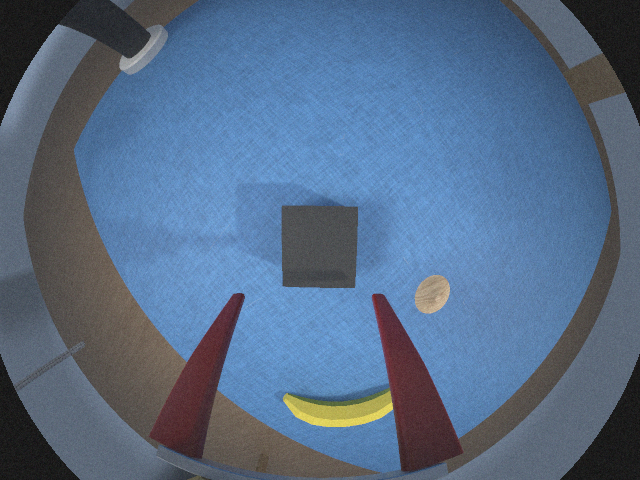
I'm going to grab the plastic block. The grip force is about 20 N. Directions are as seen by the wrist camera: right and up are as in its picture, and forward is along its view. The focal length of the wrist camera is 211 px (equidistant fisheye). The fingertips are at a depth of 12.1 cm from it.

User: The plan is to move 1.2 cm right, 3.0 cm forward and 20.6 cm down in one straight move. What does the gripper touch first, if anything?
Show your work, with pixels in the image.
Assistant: Path of the gripper's tip: (306, 297) to (323, 453)
Height above the table: 6.0 cm to 5.4 cm
Nothing is in the way.
Answer: Nothing

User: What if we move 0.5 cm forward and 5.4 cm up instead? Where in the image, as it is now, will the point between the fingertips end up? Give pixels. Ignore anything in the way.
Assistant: (307, 206)

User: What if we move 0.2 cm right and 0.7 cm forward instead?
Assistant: (310, 294)

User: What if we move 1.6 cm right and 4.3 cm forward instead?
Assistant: (329, 283)

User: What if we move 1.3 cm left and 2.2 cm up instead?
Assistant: (284, 259)
